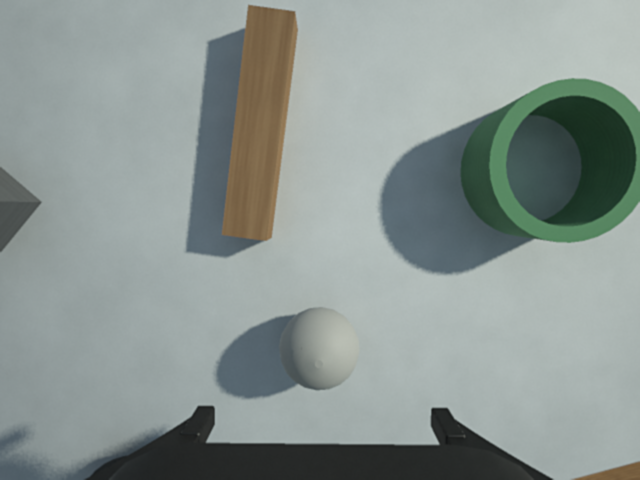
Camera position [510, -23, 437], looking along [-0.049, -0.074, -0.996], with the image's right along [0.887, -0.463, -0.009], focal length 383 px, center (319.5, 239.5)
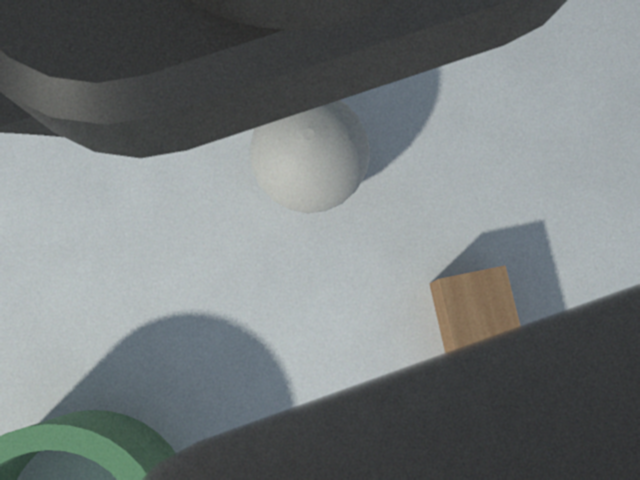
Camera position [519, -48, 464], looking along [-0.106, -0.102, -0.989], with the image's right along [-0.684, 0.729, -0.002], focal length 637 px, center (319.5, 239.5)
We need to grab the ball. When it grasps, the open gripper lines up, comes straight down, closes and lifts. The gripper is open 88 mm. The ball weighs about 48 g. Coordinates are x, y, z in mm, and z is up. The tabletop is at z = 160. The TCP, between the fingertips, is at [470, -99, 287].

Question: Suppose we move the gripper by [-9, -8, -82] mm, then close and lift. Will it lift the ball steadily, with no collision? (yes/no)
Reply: no
